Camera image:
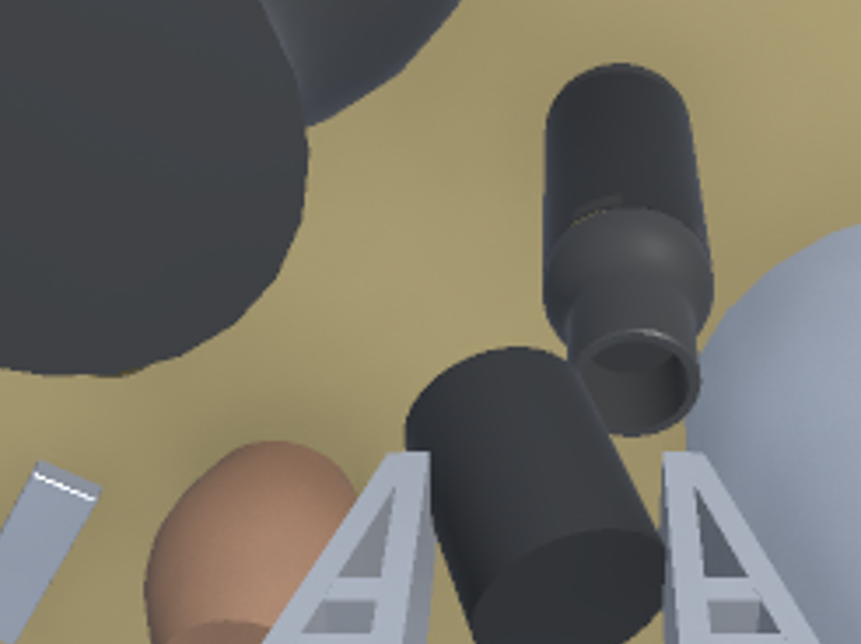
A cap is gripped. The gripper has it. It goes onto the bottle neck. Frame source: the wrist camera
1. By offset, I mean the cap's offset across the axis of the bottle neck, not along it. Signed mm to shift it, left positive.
-19.7 mm

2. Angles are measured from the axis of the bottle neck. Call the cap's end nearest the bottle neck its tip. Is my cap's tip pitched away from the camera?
No.

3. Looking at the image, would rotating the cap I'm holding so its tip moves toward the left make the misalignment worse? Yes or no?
Yes

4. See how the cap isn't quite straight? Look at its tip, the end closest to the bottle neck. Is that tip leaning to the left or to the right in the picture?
Left

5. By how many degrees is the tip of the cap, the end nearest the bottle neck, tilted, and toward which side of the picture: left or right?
18° to the left

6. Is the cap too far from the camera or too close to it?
Too close to the camera, by 21.9 mm.

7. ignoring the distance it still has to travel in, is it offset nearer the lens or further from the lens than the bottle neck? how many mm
nearer the lens, 21.9 mm
